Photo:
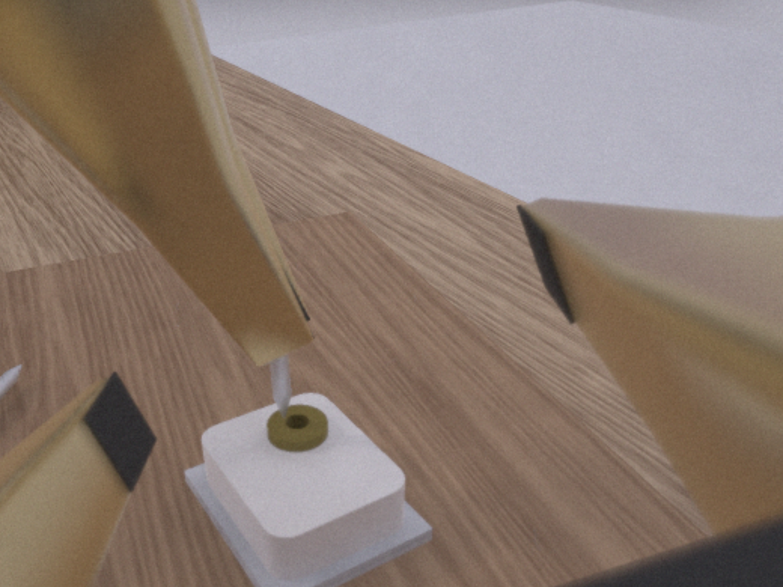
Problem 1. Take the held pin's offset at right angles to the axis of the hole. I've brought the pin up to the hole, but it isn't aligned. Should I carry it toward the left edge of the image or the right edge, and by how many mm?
The right edge, 3.7 mm
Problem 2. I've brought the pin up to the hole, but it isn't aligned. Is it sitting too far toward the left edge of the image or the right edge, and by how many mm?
The left edge, 3.7 mm
